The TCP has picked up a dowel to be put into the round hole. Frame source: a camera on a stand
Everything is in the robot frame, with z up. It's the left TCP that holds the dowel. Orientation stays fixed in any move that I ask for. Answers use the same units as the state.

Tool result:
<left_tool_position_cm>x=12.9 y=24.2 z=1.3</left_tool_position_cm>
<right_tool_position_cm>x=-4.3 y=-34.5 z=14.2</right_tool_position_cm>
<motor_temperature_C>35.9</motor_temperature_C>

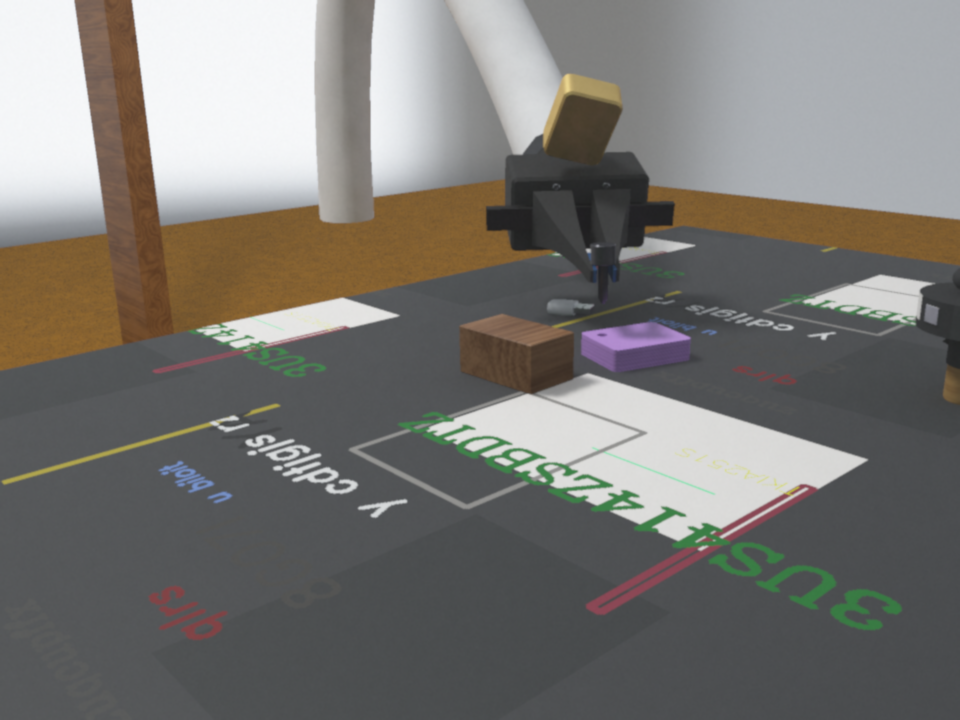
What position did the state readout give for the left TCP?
x=12.9 y=24.2 z=1.3
